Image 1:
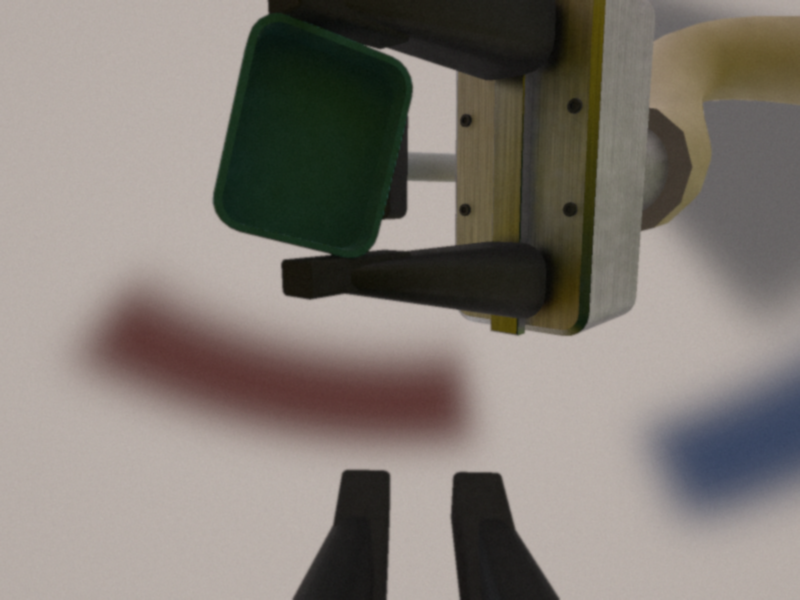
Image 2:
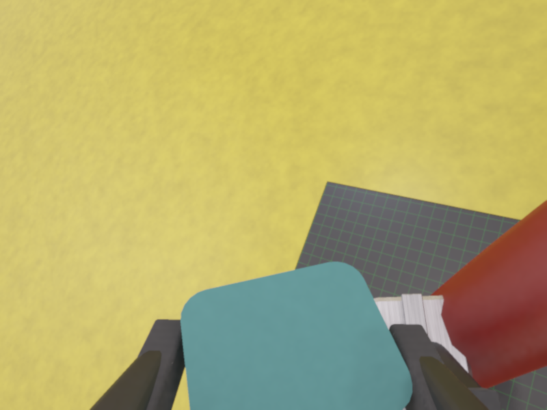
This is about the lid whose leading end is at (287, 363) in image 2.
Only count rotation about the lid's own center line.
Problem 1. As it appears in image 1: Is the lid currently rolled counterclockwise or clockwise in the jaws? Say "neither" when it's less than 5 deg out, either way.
Clockwise
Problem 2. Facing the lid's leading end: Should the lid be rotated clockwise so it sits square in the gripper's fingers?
No
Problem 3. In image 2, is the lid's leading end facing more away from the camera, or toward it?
Away
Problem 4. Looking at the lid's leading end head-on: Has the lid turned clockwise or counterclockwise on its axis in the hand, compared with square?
Clockwise
